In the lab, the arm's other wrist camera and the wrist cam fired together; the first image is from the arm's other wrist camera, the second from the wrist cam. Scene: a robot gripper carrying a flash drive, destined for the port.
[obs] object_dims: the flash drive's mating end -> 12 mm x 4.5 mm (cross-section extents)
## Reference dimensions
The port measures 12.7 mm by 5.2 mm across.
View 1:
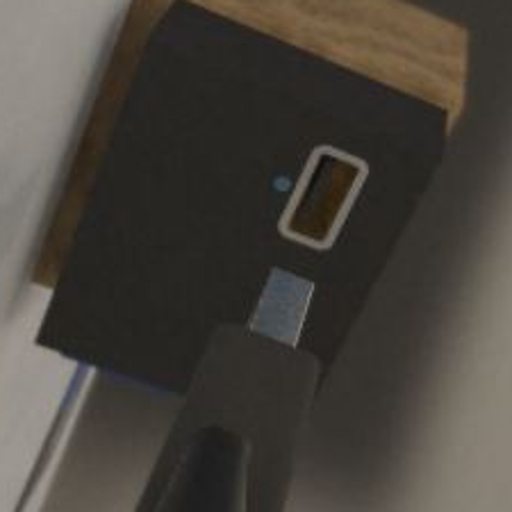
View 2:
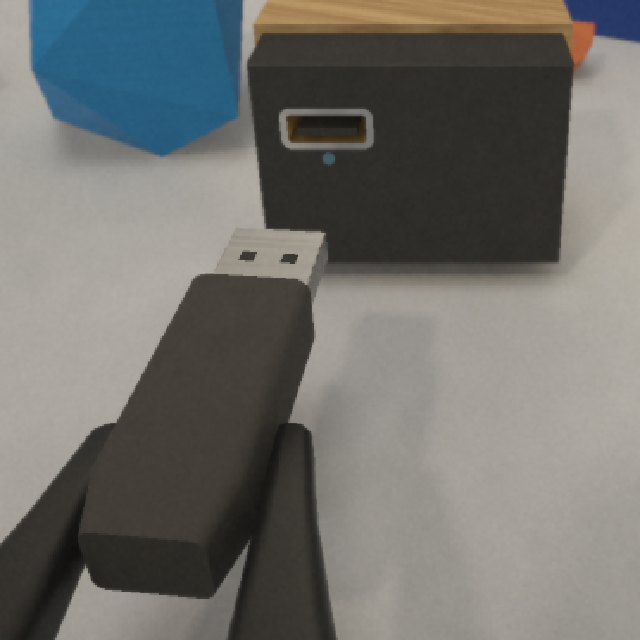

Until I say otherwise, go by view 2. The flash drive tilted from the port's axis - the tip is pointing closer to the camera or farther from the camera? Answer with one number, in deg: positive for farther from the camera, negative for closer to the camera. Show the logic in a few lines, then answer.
Tip at [282, 242]
30 mm back along its center line: [202, 434]
If it were straight, that would be at [227, 426]
The difference has a component of 14.9 px farther from the camera
At about 7.27 px/mm, that's 14.9 / 7.27 = 2.0 mm
Its back end leans asin(2.0 / 30) = 4° that way, so its tip points closer to the camera
Final answer: -4

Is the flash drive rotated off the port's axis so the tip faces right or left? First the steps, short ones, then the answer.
Tip at [282, 242]
30 mm back along its center line: [202, 434]
If it were straight, that would be at [227, 426]
The difference has a component of 22.1 px left
At about 10.29 px/mm, that's 22.1 / 10.29 = 2.1 mm
Its back end leans asin(2.1 / 30) = 4° that way, so its tip points right
Final answer: right

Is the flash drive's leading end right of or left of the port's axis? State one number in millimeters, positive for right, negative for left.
-1.6

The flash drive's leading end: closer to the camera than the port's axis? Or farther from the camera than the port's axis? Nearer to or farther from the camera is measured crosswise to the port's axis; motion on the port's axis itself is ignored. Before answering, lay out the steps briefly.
View 2: tip at [282, 242], port at [326, 128]
View 1: tip at [272, 320], port at [322, 198]
Let g be the gap along the axis, d the offset away from view 2's camera, and s the offset to the right in view 2
s ≈ -1.6 mm
In view 2 it looks 15.9 mm out along the axis: 0.49 g + 0.87 d + 0.01 s = 15.9
In view 1 it looks 13.2 mm out along the axis: 0.55 g - 0.37 d + 0.74 s = 13.2
Solving: g = 27.9 mm, d = 2.6 mm
Final answer: farther
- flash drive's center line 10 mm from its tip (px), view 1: [251, 380]
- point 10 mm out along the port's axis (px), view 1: [310, 244]
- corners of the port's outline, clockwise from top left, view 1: [322, 151], [361, 167], [323, 243], [285, 228]
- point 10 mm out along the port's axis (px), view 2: [318, 160]
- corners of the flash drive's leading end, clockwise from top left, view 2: [235, 226], [326, 231], [328, 258], [239, 253]
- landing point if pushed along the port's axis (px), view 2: [313, 140]
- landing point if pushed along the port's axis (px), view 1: [314, 178]
